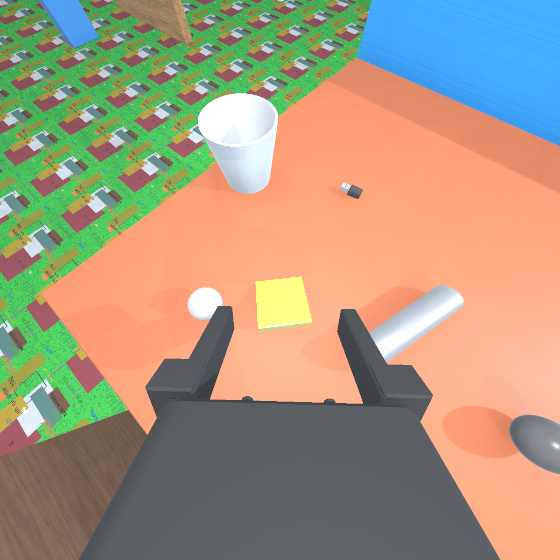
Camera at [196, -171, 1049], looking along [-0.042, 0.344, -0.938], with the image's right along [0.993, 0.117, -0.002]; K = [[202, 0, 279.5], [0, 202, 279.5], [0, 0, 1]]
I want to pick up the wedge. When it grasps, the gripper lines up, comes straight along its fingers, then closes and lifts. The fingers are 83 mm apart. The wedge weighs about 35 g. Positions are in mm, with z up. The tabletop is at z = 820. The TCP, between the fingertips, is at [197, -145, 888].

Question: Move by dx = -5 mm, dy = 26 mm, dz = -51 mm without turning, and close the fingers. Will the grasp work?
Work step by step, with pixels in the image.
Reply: Open fingertips: [243, 300] and [321, 302]
Their height above the table: 17 mm
Way in: clear.
The fingers overlap it by 17 mm from their tips.
Width at the pads: 56 mm
Once gripped, the pads press on it about 10° from head-on.
Weight: about 35 g
Center of mass: [282, 307]
The pads can hold that.
Answer: Yes.

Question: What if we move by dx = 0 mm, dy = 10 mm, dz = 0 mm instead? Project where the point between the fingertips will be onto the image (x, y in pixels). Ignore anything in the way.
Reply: [287, 306]
